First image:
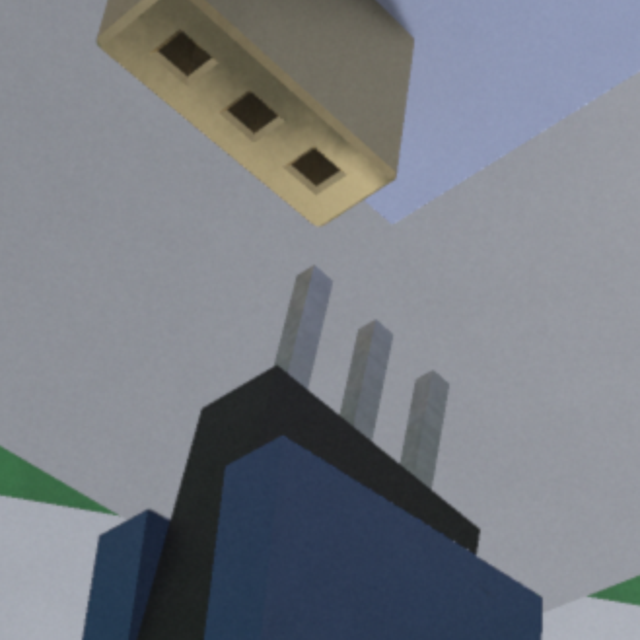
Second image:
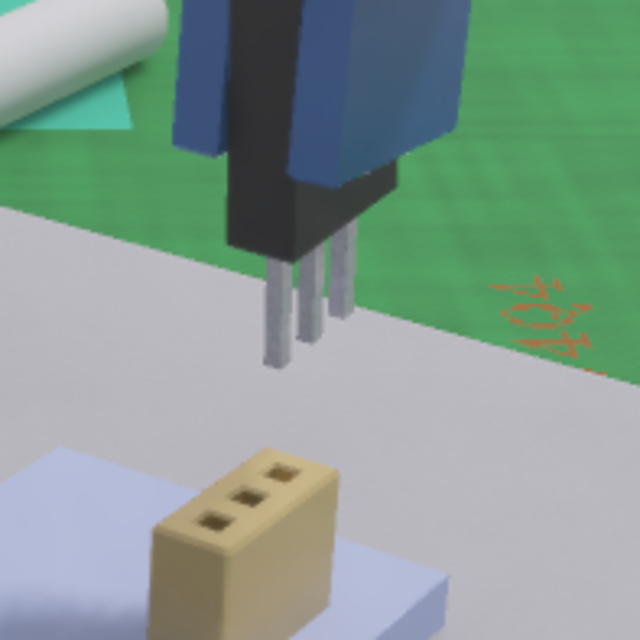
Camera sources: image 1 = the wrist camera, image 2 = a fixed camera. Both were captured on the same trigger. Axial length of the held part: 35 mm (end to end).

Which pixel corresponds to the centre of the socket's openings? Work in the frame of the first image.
(251, 116)

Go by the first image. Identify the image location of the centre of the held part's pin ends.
(375, 331)

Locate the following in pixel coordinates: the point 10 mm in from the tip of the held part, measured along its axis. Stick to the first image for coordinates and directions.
(349, 458)

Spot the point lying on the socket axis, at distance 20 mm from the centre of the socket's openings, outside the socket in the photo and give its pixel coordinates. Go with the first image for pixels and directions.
(199, 378)

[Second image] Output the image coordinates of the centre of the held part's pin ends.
(309, 338)

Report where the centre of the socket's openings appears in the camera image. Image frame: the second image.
(247, 496)

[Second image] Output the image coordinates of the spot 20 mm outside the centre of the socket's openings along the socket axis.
(261, 263)

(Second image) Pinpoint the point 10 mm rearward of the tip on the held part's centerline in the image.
(312, 226)

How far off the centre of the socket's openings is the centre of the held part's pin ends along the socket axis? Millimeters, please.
9.6 mm

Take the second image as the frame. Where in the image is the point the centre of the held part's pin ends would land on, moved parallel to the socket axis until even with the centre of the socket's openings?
(301, 443)

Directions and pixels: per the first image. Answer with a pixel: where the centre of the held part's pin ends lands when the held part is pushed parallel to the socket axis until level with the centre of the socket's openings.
(391, 217)

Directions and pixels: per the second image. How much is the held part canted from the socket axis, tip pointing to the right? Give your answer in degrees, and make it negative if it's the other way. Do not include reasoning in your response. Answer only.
1.9

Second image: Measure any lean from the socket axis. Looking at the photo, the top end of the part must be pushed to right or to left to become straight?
right

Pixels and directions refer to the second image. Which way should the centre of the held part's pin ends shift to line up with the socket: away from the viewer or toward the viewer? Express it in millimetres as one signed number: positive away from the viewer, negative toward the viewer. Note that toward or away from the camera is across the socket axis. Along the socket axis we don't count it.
-9.8

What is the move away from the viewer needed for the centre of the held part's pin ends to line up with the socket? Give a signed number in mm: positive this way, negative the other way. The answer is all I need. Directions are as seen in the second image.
-9.8

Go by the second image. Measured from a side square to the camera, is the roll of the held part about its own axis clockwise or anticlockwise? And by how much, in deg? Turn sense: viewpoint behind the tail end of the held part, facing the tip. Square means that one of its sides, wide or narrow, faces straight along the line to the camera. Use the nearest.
29.3 degrees clockwise

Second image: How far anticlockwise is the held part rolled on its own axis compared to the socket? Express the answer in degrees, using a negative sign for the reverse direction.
0.0

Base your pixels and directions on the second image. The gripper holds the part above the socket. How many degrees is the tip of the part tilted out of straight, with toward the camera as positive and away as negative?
-3.5°
